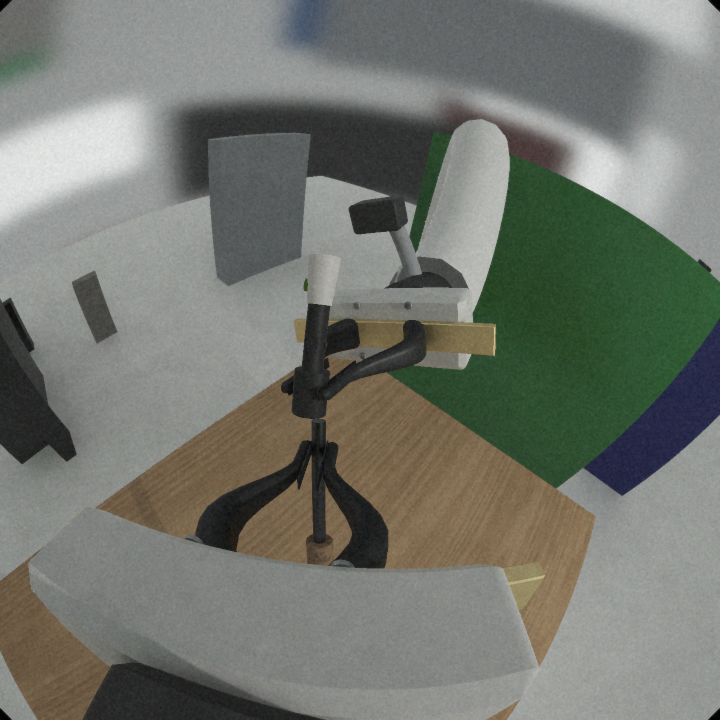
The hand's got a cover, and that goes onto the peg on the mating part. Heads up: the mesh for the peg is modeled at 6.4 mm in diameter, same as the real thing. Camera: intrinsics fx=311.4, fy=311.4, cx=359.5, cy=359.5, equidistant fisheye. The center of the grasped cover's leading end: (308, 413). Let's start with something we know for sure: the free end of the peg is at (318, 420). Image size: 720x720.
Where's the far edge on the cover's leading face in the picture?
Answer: (309, 407)
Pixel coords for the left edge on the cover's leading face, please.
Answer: (291, 411)
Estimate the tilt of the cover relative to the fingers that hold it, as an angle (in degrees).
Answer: 72°
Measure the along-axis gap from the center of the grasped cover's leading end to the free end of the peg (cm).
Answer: 0.33 cm
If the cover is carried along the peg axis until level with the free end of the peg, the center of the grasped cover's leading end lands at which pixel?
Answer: (308, 420)
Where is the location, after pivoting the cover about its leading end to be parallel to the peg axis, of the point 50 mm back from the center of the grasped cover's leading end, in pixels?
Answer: (311, 295)
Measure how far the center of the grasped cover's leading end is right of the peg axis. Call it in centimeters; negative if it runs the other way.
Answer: -0.44
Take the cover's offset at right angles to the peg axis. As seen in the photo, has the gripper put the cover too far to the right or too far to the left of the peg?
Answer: It has put it too far to the left.
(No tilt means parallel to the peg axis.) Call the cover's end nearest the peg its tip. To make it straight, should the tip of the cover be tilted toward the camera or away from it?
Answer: The tip should be tilted 3° toward the camera.
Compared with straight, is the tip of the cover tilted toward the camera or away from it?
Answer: The tip is tilted 3° away from the camera.
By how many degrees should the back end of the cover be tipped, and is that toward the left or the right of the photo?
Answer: 4°, toward the left.
